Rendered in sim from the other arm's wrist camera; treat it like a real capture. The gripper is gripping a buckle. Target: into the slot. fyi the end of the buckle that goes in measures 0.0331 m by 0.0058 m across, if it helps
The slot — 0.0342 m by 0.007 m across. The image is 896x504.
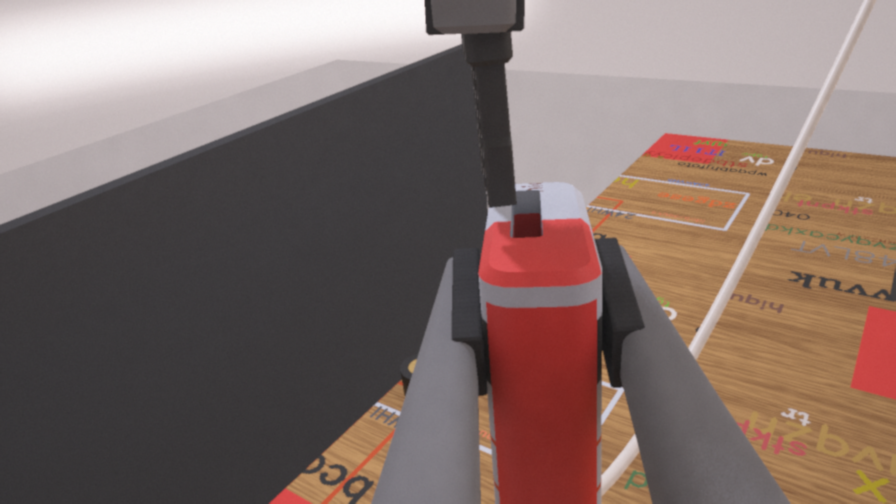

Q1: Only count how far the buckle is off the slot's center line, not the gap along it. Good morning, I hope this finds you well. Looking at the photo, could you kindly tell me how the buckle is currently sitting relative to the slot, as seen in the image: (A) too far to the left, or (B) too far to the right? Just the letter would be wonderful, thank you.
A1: A
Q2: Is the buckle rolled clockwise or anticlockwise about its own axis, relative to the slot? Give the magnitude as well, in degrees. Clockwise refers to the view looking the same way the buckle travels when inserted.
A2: anticlockwise, 6°
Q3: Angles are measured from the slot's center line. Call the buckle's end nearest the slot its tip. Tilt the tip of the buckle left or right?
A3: Left
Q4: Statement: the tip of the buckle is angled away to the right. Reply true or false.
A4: true
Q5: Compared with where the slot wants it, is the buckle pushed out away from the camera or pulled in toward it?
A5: Pulled in
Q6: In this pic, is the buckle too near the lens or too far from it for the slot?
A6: Too near
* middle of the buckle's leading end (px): [497, 186]
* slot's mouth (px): [526, 211]
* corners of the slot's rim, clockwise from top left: [512, 190], [539, 189], [543, 237], [509, 238]
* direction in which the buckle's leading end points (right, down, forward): [0.12, 0.92, 0.37]
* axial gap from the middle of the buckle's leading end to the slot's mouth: 7.4 mm
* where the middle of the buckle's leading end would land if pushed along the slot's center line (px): [499, 217]
